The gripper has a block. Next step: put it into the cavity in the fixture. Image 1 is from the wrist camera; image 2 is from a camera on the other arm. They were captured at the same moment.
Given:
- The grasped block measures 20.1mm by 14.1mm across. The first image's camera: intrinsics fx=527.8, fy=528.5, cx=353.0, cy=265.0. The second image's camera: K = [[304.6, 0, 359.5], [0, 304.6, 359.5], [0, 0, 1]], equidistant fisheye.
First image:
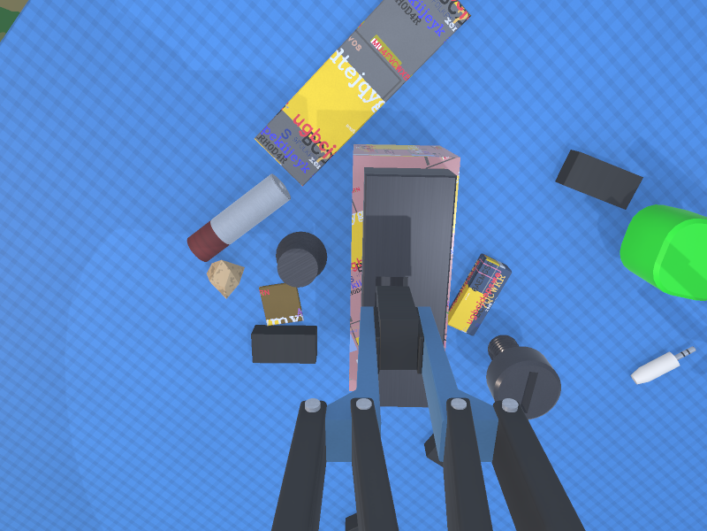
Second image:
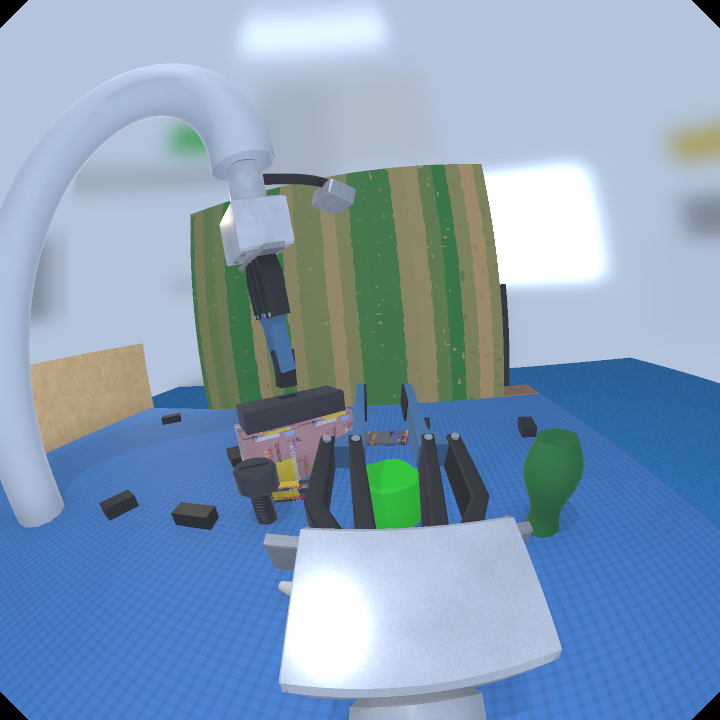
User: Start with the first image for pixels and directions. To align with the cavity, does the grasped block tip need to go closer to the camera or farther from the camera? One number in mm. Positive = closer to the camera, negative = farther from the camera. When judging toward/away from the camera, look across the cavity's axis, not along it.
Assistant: -0.2
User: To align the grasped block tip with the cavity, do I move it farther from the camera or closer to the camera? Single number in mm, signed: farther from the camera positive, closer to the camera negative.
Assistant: 0.2
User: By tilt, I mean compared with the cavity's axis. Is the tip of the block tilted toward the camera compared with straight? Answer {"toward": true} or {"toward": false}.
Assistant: {"toward": false}
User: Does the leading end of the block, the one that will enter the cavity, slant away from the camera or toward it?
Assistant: away
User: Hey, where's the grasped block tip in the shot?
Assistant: (392, 307)
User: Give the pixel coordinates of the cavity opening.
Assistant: (391, 298)
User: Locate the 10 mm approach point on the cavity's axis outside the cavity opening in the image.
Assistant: (392, 306)
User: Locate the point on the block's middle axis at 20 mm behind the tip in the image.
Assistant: (395, 324)
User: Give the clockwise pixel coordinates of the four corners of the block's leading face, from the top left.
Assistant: (376, 285), (409, 285), (407, 328), (376, 328)
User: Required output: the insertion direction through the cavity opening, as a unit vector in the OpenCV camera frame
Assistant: [0.00, -0.30, 0.95]
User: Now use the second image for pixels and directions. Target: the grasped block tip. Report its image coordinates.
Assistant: (286, 386)
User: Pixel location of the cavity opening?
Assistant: (288, 396)
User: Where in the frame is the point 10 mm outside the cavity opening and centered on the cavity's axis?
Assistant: (286, 387)
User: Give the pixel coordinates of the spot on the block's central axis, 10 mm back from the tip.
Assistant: (285, 377)
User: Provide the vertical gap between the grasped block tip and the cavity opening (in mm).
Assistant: 12.0
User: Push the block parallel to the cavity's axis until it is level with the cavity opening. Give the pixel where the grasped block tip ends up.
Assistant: (288, 396)
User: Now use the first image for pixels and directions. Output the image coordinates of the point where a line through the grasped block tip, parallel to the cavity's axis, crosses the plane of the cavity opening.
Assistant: (390, 297)
